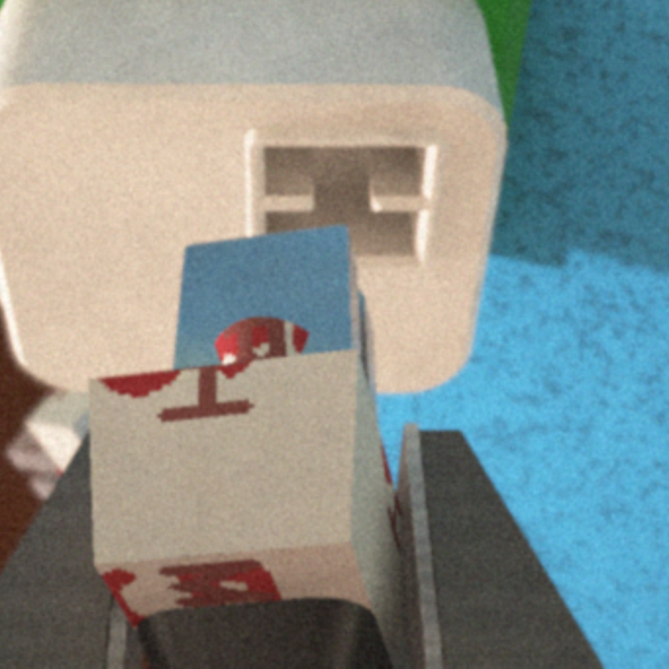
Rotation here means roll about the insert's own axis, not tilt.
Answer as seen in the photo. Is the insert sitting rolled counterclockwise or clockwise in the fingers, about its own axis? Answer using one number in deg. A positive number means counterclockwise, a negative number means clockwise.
12

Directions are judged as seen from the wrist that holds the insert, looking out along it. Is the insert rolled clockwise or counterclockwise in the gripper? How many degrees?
Counterclockwise, 12°

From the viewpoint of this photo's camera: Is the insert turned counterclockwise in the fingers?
Yes

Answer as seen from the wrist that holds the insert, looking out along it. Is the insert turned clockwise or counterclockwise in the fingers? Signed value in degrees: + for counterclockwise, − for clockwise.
12
